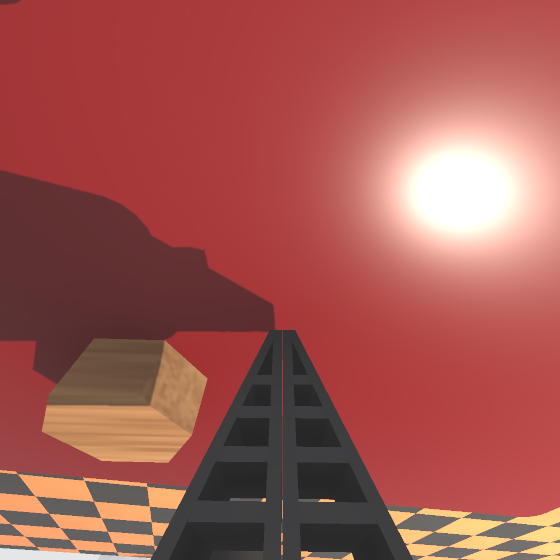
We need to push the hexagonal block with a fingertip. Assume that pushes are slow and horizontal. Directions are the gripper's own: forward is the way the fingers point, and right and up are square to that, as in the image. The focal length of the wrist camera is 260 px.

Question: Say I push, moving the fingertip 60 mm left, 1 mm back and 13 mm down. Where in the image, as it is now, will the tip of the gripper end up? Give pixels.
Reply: (118, 367)

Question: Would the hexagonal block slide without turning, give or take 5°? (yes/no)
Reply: no

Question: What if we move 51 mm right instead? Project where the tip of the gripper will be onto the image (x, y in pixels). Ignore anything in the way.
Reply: (434, 343)
